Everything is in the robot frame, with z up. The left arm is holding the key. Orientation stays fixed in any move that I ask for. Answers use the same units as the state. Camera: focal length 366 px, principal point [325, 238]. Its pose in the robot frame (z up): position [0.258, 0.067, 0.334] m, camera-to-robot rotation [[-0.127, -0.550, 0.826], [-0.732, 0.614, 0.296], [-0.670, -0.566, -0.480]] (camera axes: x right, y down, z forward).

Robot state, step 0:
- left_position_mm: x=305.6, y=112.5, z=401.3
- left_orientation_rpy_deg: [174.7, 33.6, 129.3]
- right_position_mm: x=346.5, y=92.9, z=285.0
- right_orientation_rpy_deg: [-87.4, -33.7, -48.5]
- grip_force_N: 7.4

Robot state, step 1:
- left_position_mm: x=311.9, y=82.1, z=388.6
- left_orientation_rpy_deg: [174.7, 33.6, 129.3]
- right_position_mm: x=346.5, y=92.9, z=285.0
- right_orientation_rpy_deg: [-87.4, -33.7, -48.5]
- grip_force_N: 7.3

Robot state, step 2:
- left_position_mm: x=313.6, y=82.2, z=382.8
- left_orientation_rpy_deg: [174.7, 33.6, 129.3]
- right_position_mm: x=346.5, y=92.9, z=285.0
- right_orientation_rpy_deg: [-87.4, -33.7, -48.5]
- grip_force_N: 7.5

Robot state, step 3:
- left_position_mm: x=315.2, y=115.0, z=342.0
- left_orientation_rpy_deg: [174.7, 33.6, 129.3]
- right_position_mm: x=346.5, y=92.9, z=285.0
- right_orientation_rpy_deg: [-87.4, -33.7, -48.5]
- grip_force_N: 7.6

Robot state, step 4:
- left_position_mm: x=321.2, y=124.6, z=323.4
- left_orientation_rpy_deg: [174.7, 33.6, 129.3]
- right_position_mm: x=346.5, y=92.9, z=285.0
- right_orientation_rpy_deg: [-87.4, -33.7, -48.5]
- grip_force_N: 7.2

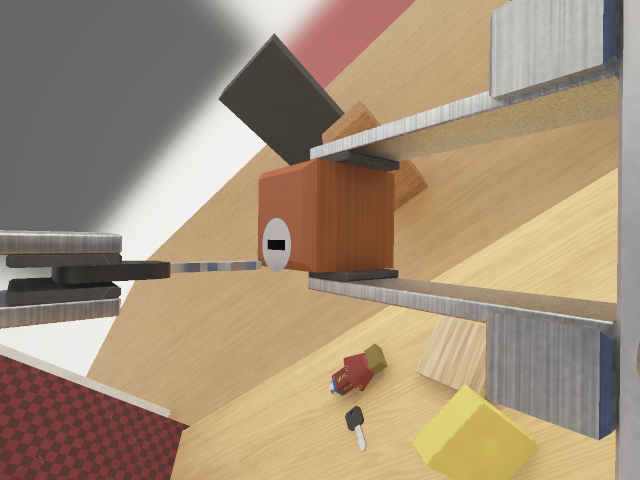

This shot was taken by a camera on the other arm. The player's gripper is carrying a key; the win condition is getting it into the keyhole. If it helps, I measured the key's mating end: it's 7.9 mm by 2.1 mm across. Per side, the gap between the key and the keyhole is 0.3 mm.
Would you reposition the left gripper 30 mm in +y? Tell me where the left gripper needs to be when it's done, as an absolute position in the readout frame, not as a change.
x=321.2, y=154.6, z=323.4
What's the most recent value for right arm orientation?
[-87.4, -33.7, -48.5]
